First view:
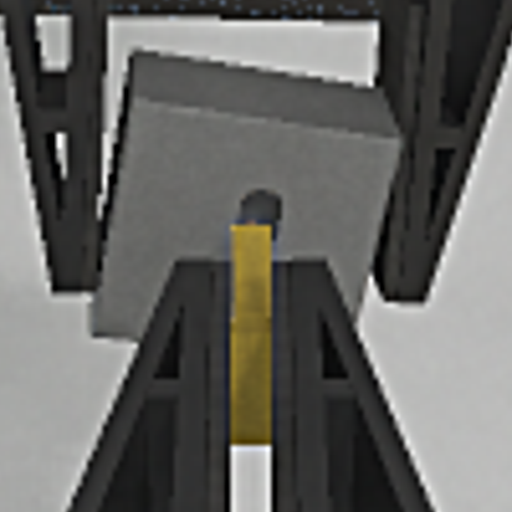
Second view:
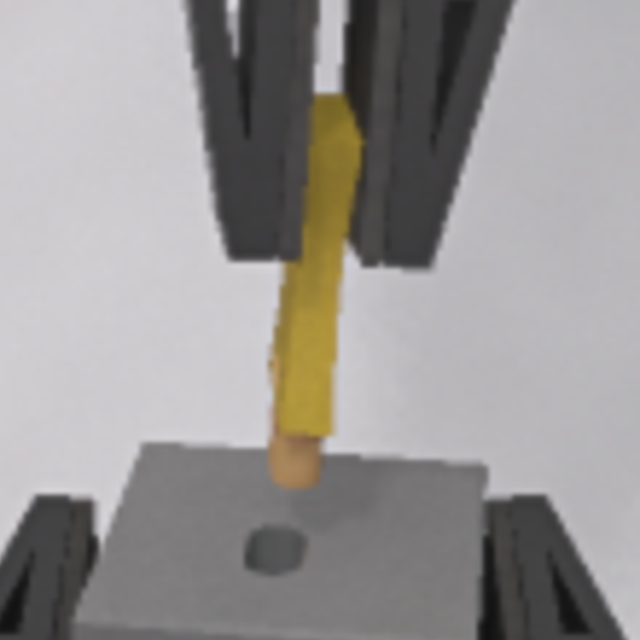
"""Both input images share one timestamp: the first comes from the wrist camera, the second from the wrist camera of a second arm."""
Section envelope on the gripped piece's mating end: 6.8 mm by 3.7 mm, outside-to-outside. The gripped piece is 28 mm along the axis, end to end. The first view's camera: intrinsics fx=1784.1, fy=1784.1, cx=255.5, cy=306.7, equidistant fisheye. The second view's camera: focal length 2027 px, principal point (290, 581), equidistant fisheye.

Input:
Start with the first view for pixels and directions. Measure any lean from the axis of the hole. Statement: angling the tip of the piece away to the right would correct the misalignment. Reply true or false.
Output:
false
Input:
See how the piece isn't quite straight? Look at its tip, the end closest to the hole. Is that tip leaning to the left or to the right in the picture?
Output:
Right
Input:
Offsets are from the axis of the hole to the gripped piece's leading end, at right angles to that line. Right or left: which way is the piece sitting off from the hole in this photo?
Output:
left
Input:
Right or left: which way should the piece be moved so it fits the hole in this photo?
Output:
right
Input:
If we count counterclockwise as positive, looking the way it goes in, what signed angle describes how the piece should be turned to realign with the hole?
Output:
-11°
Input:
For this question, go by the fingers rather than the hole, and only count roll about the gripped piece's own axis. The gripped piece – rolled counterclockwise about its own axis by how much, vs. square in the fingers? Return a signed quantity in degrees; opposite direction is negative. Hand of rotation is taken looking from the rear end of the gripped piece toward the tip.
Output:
0
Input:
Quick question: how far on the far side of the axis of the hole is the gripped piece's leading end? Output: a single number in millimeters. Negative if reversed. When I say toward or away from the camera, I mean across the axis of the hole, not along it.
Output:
0
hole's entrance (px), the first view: (258, 222)
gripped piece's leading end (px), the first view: (251, 251)
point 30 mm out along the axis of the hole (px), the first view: (281, 361)
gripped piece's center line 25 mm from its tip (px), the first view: (250, 376)
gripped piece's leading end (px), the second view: (293, 469)
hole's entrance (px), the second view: (275, 548)
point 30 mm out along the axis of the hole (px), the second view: (280, 176)
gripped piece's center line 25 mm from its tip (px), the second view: (322, 150)
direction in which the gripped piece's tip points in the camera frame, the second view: [-0.08, 0.86, 0.50]
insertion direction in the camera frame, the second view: [-0.02, 0.86, 0.51]
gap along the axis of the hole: 7 mm
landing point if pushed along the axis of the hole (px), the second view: (292, 548)
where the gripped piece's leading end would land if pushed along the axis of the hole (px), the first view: (246, 222)
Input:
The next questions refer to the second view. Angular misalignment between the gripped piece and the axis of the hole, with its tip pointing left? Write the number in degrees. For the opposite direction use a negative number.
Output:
4
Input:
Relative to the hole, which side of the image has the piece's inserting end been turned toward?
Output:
Left
